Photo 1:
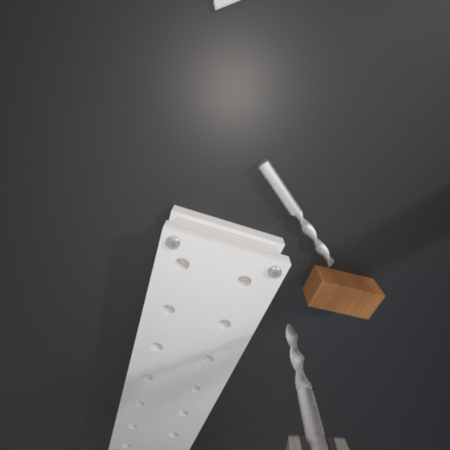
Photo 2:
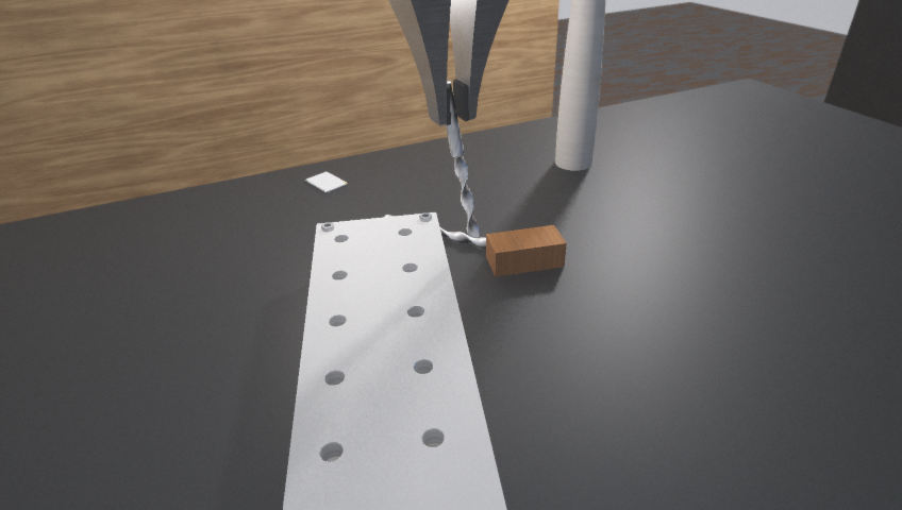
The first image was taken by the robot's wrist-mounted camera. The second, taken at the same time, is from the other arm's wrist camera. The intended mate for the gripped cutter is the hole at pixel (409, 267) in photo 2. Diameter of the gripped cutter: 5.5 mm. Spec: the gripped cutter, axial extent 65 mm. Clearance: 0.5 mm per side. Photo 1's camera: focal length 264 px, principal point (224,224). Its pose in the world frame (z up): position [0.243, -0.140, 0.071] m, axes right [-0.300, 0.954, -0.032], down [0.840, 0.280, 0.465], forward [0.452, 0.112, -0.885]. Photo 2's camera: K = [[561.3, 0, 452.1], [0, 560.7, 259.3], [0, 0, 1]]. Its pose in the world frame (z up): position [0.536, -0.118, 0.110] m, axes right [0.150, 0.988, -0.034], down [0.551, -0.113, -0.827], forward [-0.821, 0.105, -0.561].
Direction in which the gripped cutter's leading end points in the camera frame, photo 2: [0.20, 0.90, 0.39]
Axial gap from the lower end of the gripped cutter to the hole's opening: 4 mm
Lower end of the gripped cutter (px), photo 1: (290,328)
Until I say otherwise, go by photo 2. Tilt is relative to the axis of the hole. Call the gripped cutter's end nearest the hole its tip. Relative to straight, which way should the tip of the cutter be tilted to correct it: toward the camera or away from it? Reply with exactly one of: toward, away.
away
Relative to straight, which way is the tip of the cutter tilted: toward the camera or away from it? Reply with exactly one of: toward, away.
toward
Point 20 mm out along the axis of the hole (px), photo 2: (406,226)
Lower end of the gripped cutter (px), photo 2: (474,236)
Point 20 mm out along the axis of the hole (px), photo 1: (222,361)
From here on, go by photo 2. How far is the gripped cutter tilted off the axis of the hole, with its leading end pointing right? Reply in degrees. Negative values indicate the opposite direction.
9
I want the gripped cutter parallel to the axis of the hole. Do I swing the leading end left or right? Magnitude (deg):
9° left
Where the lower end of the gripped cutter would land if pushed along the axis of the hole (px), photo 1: (288,321)
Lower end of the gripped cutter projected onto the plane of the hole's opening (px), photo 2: (474,244)
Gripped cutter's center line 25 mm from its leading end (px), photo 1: (299,368)
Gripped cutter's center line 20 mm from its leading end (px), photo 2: (465,192)
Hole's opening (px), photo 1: (224,324)
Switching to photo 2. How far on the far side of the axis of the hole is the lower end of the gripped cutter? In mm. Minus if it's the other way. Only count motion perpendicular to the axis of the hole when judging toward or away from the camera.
15
